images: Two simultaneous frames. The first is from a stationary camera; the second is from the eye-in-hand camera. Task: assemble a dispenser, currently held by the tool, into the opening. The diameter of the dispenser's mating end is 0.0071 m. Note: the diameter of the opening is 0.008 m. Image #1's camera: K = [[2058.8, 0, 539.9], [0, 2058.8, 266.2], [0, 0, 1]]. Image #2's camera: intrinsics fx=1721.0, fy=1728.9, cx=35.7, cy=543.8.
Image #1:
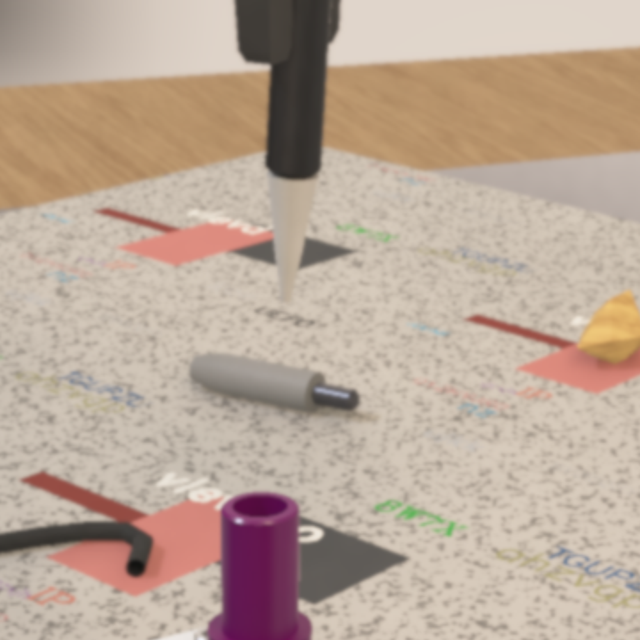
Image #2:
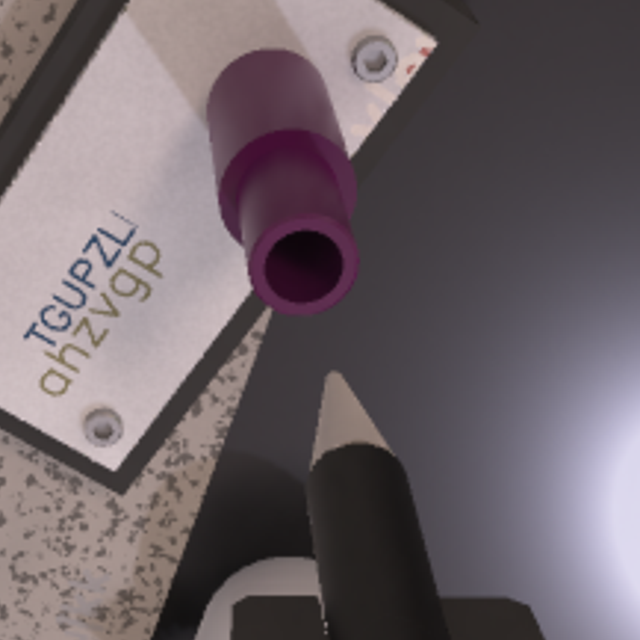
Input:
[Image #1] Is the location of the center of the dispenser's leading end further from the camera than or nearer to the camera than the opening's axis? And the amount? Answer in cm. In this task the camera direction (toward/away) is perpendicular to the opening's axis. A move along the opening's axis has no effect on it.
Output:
0.12 cm nearer

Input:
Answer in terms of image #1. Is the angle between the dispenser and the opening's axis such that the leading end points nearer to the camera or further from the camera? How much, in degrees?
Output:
0 degrees

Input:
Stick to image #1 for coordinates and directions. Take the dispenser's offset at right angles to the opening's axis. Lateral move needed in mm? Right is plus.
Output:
-3.5 mm

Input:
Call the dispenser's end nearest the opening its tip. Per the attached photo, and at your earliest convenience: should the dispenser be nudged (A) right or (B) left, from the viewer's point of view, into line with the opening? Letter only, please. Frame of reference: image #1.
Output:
B

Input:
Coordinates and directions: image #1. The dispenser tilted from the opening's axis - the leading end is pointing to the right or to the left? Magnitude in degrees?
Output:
3 degrees left

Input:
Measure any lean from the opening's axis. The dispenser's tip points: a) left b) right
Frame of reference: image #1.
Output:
a
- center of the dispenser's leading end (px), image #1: (285, 301)
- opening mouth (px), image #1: (260, 506)
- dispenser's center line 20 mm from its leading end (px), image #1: (293, 161)
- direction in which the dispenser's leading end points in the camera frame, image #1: [-0.09, 0.95, 0.29]
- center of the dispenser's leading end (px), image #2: (334, 379)
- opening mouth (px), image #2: (303, 267)
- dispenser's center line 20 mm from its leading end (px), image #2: (357, 493)
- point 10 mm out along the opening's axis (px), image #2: (313, 309)
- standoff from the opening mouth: 3.14 cm
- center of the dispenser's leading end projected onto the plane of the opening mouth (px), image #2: (300, 233)
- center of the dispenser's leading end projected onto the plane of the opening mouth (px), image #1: (284, 509)

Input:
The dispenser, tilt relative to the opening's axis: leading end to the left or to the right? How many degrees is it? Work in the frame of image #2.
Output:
1 degree right
